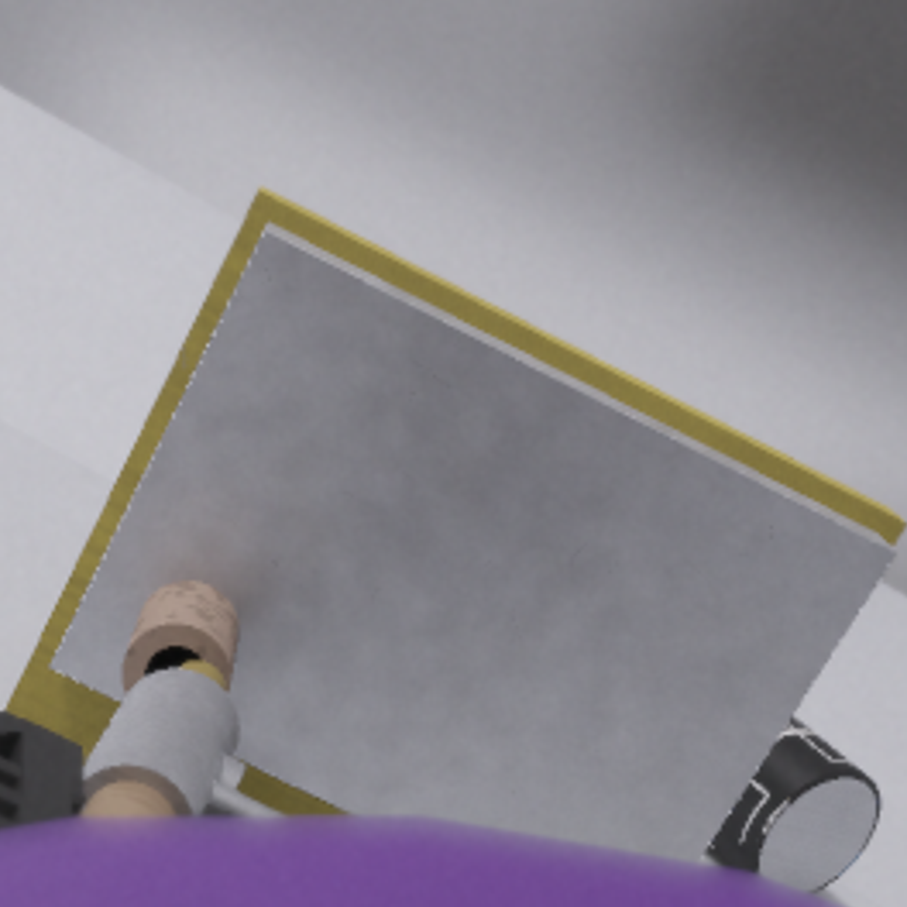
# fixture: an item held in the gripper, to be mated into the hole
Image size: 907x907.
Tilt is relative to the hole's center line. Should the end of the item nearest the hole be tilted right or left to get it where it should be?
left
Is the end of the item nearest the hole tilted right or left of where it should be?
right
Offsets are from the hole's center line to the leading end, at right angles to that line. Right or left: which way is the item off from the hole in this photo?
It's off to the right.
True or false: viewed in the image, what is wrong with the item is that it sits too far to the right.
True
